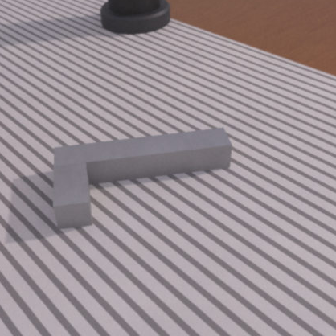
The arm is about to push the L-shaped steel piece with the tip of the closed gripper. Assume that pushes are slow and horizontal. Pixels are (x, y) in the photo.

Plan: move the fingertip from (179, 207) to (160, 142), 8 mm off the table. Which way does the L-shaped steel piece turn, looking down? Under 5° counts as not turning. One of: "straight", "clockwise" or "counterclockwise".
counterclockwise
